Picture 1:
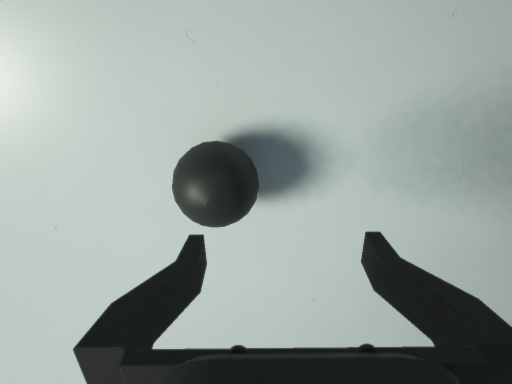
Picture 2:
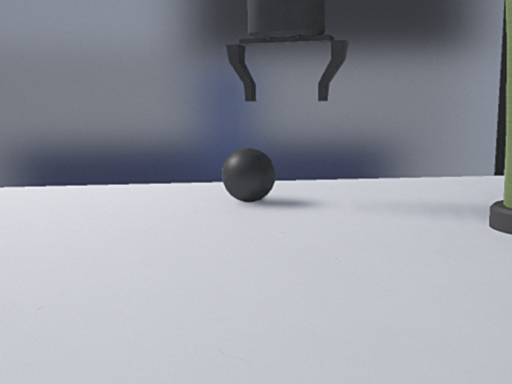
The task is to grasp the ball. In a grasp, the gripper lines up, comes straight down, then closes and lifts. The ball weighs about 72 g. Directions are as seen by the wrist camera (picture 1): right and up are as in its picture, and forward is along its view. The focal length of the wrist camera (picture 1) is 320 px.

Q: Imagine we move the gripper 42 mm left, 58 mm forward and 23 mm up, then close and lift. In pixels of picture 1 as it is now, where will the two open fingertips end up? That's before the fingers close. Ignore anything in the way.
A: [155, 198] and [268, 196]

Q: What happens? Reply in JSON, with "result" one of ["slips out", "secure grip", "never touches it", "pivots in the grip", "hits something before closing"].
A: {"result": "slips out"}

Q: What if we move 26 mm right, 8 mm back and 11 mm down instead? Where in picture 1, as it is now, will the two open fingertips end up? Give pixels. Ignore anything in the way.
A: [259, 277] and [426, 275]

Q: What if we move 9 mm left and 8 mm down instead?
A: [185, 266] and [343, 263]
